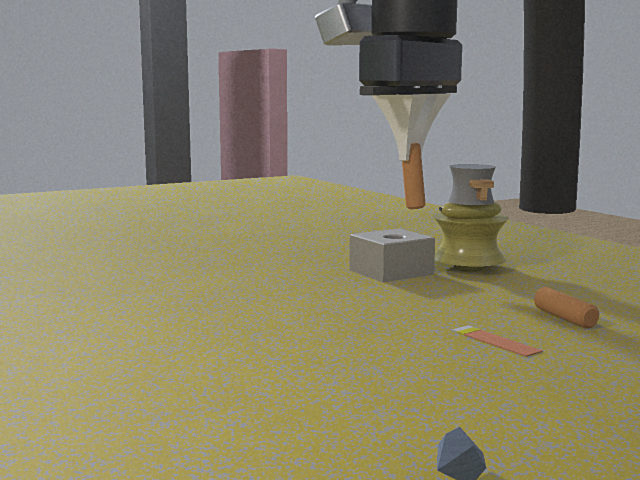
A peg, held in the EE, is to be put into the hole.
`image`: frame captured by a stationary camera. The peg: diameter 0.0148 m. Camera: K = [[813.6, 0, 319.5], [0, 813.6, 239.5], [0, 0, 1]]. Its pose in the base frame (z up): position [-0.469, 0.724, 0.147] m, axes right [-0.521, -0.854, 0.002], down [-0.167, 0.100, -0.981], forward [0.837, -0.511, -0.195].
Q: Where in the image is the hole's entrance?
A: (394, 236)
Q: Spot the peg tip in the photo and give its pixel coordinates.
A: (416, 208)
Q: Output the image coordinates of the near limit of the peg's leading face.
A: (416, 209)
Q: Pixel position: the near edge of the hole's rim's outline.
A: (394, 238)
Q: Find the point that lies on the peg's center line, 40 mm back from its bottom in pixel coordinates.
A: (411, 155)
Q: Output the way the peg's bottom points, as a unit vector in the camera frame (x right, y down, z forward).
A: [0.11, 0.98, 0.15]
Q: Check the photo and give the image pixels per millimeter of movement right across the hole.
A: 1.3
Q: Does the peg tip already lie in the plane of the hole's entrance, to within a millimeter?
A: no
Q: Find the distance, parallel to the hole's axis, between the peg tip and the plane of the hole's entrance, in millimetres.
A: 22.4 mm
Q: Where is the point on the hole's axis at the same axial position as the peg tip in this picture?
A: (395, 207)
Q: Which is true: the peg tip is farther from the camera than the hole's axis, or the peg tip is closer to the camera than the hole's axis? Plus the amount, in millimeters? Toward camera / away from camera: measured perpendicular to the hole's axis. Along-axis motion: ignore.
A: Can't tell exactly from this view: somewhere between 6.0 mm closer and 11.0 mm farther. A closer look or another angle would help.
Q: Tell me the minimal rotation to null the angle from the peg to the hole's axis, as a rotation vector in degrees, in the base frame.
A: [4, -5, 0]
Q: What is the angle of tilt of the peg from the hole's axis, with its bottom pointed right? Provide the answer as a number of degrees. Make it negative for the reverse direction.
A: 6.4
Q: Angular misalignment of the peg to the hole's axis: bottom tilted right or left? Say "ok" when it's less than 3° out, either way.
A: right
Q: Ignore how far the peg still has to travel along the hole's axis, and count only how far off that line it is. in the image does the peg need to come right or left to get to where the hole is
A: left
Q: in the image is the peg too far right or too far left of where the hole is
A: too far right
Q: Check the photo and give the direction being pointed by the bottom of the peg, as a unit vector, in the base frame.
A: [-0.09, -0.07, -0.99]
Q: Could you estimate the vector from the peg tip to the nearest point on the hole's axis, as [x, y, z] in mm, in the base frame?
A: [10.3, 11.8, 0.0]
